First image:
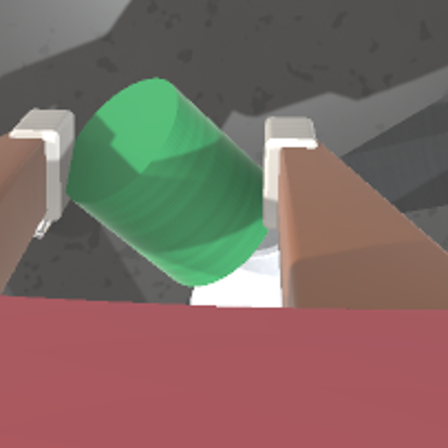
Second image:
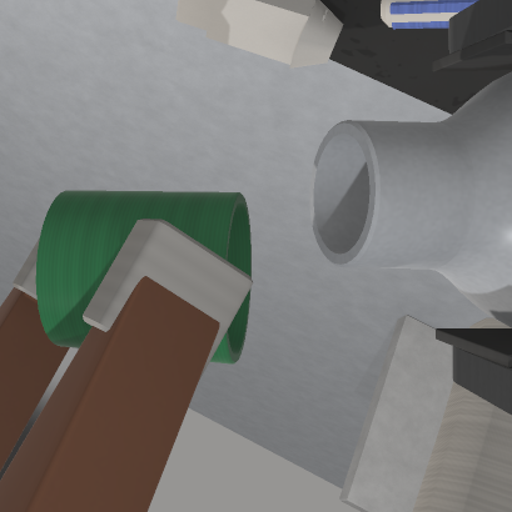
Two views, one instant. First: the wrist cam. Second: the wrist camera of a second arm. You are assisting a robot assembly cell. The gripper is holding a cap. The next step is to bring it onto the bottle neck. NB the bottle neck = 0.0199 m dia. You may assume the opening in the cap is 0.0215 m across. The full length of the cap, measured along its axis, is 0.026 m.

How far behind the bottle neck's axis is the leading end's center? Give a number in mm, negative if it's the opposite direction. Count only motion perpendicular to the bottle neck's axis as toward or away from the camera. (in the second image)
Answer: 5
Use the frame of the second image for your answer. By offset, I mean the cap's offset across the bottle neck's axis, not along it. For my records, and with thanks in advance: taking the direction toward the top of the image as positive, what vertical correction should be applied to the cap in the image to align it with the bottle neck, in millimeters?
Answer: +12 mm
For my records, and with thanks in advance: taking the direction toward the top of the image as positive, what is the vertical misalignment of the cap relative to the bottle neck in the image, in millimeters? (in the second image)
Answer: -12 mm
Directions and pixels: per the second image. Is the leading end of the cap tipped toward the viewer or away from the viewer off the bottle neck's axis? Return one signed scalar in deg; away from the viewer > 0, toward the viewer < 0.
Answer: -27.2
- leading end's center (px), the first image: (220, 226)
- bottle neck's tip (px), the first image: (257, 216)
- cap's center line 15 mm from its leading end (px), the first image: (163, 177)
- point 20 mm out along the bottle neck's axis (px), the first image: (238, 141)
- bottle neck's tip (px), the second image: (339, 193)
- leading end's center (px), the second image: (239, 277)
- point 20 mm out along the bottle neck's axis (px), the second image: (193, 190)
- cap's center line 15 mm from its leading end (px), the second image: (135, 271)
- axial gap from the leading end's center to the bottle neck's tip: 12 mm
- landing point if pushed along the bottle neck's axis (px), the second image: (323, 279)
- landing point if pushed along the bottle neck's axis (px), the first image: (233, 269)
